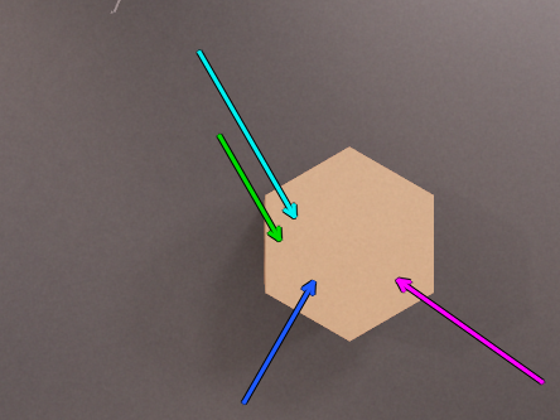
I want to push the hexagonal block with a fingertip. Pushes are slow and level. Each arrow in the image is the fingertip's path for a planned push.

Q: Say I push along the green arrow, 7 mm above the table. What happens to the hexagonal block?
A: It slides, and turns counterclockwise by about 35° (seen from above).
